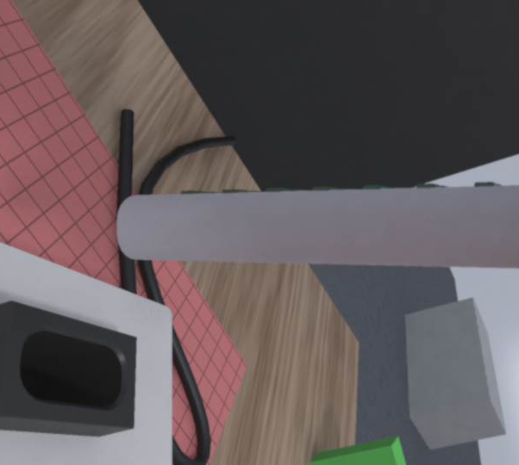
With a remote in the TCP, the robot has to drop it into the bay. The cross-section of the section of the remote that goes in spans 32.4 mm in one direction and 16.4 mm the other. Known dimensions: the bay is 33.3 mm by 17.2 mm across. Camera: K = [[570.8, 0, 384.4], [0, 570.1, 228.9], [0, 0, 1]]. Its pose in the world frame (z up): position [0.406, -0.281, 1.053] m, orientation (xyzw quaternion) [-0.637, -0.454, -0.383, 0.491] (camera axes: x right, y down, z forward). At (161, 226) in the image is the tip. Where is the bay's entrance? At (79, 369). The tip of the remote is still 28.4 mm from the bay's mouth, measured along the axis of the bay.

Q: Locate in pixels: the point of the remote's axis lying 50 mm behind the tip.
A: (329, 226)
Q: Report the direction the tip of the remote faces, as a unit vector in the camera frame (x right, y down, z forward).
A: [-0.94, 0.00, 0.34]
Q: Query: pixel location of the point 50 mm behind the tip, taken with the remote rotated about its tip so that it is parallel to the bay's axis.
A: (330, 171)
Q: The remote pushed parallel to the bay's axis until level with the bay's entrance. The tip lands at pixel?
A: (76, 254)
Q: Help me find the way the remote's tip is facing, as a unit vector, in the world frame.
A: [-0.26, 0.15, -0.95]
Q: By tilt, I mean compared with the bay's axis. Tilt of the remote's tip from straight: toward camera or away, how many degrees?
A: Away, 8°
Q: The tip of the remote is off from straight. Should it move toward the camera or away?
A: toward
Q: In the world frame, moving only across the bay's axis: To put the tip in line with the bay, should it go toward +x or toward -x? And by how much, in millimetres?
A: +x, 29.8 mm
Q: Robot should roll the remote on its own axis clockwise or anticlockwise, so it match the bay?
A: clockwise
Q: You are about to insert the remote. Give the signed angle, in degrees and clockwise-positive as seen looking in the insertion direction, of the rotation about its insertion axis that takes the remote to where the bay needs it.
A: +23°
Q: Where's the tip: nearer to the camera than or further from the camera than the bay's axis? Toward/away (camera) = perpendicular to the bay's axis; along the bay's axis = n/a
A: further
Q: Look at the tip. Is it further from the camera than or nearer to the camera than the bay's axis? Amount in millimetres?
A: further, 11.2 mm
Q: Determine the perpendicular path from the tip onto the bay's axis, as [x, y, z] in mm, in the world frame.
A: [29.8, -11.8, 0.0]
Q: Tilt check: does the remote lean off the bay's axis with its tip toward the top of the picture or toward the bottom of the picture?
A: up
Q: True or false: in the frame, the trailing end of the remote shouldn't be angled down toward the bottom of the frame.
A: True
